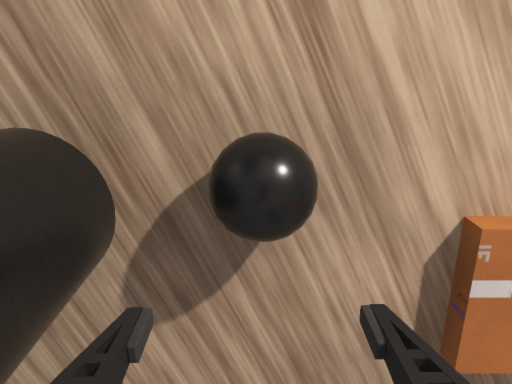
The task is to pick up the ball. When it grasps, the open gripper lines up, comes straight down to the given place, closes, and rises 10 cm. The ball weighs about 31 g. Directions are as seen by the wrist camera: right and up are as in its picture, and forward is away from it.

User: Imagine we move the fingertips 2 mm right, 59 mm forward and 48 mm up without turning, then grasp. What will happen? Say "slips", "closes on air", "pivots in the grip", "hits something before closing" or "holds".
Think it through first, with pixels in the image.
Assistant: Open fingertips: (198, 147) and (326, 146)
Their height above the table: 28 mm
Way in: clear.
The fingers overlap it by 12 mm from their tips.
They meet a corner or a slope.
That's too steep for friction to hold.
Answer: slips

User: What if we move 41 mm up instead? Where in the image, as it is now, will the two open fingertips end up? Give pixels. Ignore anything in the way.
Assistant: (153, 151) and (359, 149)

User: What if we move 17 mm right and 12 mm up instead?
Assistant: (220, 266) and (426, 263)

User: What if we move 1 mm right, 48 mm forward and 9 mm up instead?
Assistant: (191, 251) and (328, 249)
